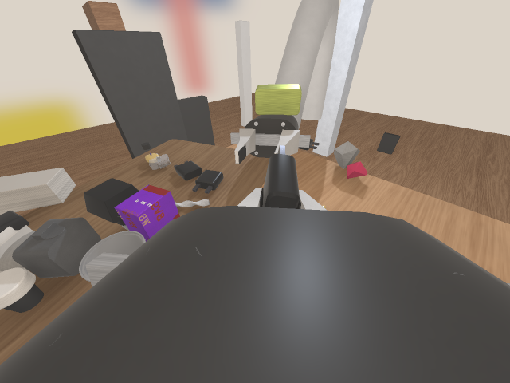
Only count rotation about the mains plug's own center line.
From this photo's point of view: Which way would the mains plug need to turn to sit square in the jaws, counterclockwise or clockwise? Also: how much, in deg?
Counterclockwise, 8°
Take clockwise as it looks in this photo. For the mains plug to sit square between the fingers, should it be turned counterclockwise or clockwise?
Counterclockwise
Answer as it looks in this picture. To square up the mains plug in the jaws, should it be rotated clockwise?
No
